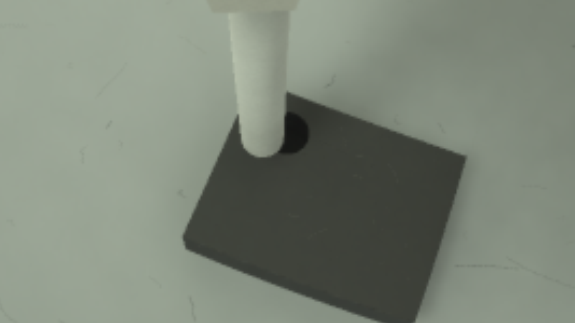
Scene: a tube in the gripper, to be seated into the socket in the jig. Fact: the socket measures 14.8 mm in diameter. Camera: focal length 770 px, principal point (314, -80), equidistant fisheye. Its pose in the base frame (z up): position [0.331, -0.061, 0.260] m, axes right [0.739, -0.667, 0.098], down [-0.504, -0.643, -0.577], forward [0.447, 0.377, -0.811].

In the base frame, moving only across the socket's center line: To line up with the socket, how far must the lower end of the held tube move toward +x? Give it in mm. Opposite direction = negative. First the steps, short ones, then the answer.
Move to the right ≈ 7.4 mm, along [0.65, -0.76, 0.00]
Move away from the viewer ≈ 6.5 mm, along [0.76, 0.65, 0.00]
x: 7.4 × 0.65 + 6.5 × 0.76 = 9.8 mm
Answer: +9.8
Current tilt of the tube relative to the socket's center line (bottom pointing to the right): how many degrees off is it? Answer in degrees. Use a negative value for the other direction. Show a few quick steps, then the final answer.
Bottom at (262, 137)
50 mm back along its center line: (260, 74)
If it were straight, that would be at (269, 72)
The difference has a component of 8.7 px to the left
At about 3.97 px/mm, that's 8.7 / 3.97 = 2.2 mm
Its upper end leans asin(2.2 / 50) = 3° that way, so its bottom points to the right
Answer: +3
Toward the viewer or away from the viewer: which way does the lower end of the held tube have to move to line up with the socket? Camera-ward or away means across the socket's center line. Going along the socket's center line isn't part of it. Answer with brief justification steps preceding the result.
Bottom at (262, 137), socket at (286, 132)
Gap along the axis ≈ 10.5 mm
Pushed straight in, it lands at (261, 147)
Its miss has a component of 18.6 px toward the viewer
Scale that way ≈ 2.88 px/mm
Offset = 18.6 / 2.88 = 6.5 mm
Answer: away
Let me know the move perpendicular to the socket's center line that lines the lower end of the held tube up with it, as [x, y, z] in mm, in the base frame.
[9.7, -1.4, 0.0]
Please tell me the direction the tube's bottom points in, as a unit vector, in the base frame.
[0.04, -0.02, -1.00]
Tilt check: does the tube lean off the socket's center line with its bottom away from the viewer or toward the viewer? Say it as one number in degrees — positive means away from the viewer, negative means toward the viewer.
+1
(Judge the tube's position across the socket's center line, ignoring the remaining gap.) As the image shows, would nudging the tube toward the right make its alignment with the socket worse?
No
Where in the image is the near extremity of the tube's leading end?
(259, 156)
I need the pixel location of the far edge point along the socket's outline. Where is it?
(289, 112)
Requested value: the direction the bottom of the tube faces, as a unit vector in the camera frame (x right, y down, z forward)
[-0.05, 0.57, 0.82]
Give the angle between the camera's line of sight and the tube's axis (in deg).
19
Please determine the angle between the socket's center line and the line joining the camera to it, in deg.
20
